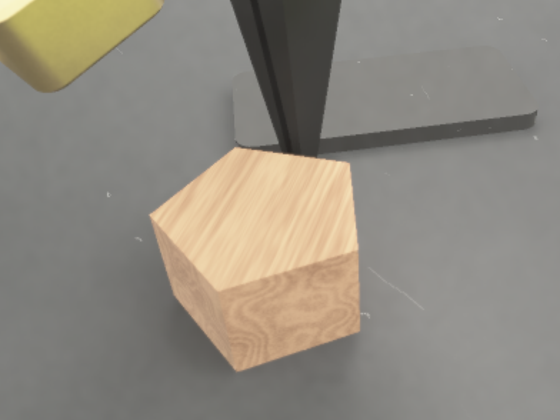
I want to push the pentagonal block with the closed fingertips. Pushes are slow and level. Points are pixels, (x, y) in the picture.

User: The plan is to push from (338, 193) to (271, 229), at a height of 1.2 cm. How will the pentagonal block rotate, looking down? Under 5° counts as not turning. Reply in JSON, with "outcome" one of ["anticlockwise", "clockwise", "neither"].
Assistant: {"outcome": "anticlockwise"}
